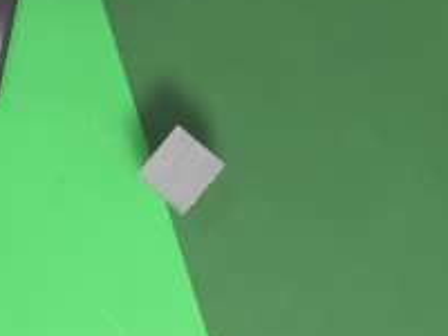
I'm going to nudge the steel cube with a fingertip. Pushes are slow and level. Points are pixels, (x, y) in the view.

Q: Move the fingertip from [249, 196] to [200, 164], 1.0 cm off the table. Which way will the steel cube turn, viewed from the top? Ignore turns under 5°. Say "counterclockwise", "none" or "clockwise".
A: counterclockwise
